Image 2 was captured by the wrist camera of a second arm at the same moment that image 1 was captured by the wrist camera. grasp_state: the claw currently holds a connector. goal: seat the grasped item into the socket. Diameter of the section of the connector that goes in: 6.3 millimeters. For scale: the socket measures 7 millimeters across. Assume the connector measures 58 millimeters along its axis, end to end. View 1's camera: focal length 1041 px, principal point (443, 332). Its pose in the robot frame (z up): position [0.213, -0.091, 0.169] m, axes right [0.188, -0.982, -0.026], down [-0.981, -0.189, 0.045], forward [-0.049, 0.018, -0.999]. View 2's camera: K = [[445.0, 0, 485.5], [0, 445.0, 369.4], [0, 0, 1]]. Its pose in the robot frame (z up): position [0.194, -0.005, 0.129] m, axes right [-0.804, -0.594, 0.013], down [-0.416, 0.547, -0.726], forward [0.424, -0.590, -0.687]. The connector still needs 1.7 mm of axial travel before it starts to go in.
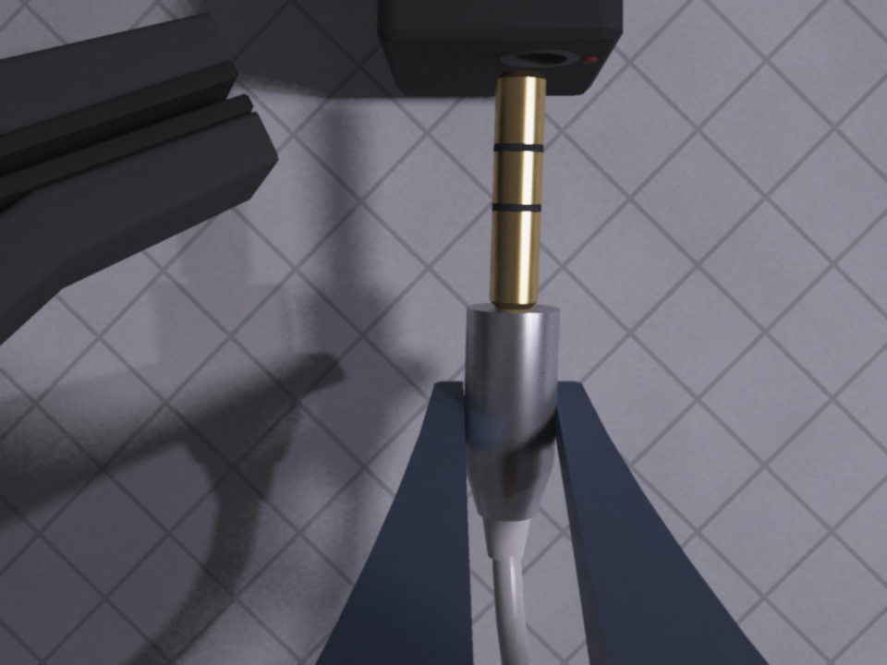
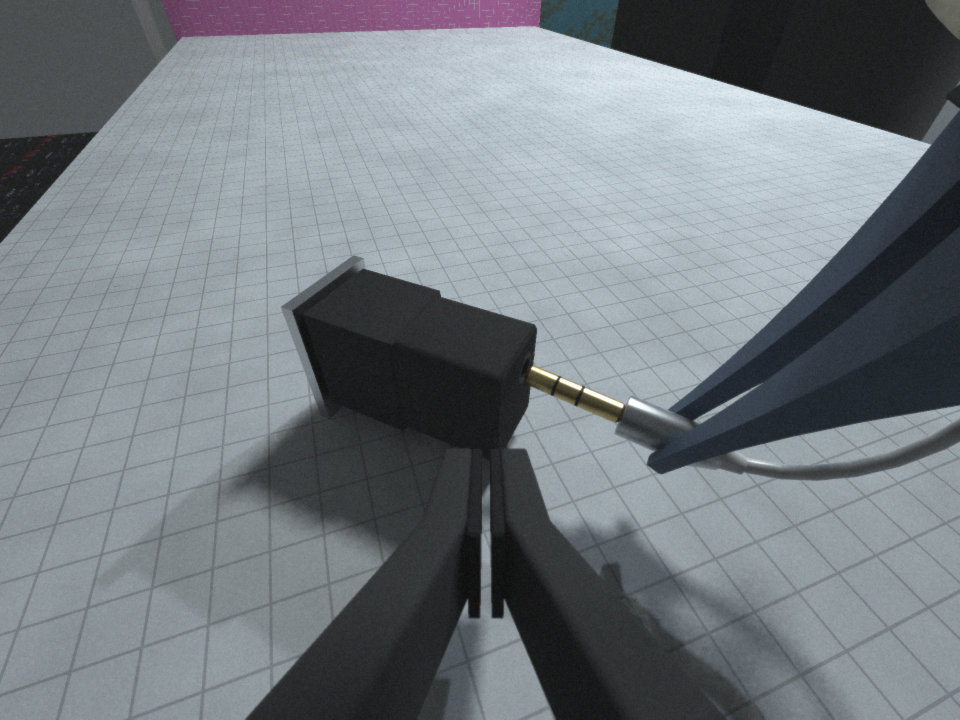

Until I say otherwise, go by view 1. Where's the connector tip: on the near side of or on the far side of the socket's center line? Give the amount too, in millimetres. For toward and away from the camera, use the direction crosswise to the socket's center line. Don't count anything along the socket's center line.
0.5 mm to the near side
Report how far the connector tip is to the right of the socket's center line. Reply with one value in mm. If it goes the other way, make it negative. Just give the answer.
-2.3
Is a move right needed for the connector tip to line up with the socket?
yes
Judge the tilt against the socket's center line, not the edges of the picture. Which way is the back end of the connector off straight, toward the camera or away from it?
Away from the camera, by 5°.
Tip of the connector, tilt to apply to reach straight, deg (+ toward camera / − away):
-5°
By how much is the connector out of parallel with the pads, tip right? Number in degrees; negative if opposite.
1
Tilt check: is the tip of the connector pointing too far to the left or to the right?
right
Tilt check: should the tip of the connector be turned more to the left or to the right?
left
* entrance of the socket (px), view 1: (539, 59)
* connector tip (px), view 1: (521, 72)
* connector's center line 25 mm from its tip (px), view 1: (514, 269)
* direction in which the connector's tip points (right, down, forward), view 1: [0.02, -0.99, -0.14]
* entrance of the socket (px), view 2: (525, 368)
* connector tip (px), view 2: (527, 373)
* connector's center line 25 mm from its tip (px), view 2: (605, 407)
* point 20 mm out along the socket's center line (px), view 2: (587, 388)
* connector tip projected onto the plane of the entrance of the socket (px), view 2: (522, 372)
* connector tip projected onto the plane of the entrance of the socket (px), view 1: (521, 58)
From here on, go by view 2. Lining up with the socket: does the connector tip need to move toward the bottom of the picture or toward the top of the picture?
up
